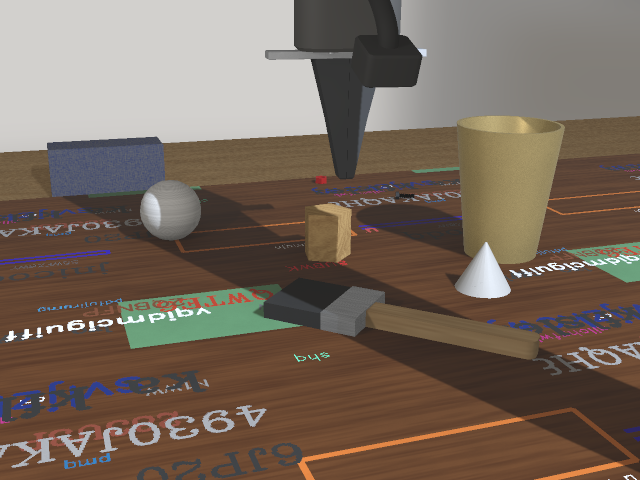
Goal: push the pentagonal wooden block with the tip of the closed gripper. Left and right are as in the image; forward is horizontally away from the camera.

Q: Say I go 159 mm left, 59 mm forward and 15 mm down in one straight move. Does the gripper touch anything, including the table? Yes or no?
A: No
